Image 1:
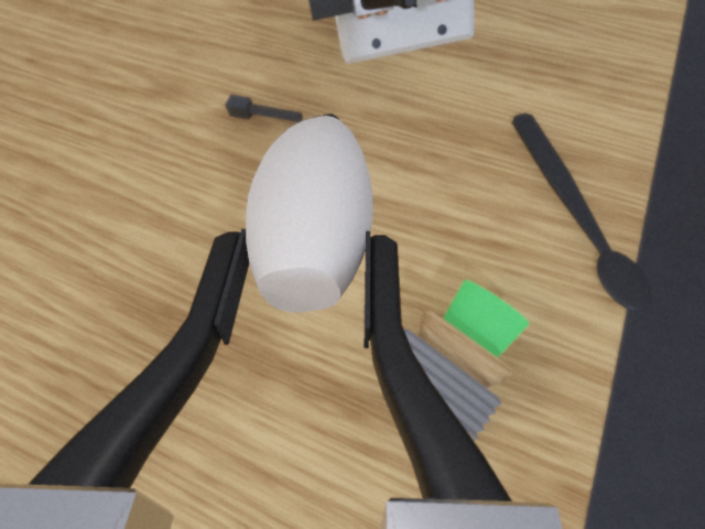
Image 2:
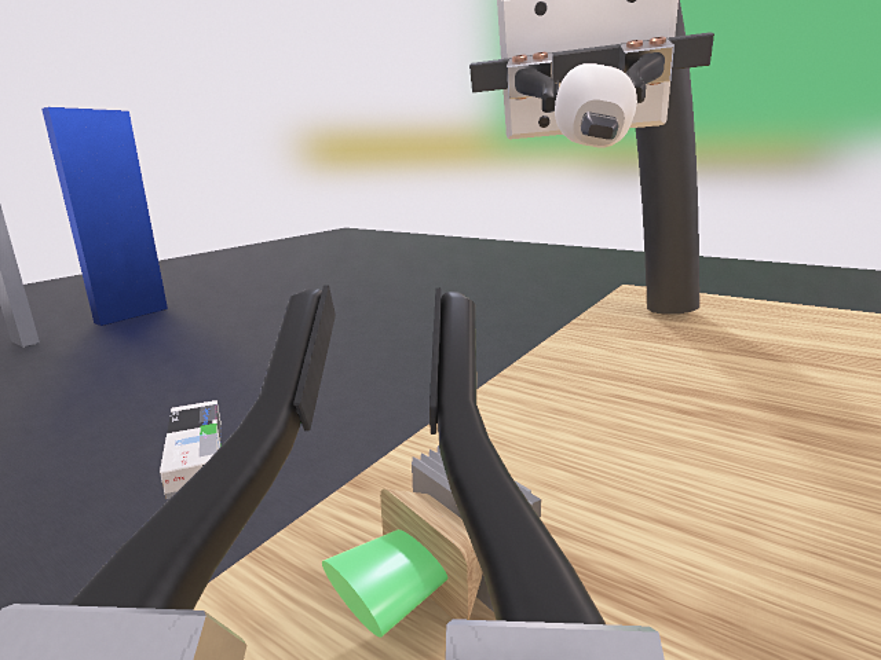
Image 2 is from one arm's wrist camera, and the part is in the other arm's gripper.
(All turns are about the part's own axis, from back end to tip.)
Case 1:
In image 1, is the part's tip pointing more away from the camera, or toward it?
away
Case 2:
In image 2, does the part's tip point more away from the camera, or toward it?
toward
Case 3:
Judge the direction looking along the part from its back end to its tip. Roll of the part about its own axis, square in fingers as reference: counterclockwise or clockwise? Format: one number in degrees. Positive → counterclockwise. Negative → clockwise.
16.1
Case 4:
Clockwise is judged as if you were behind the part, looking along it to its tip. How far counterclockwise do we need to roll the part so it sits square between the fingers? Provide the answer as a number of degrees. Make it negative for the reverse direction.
-16.1
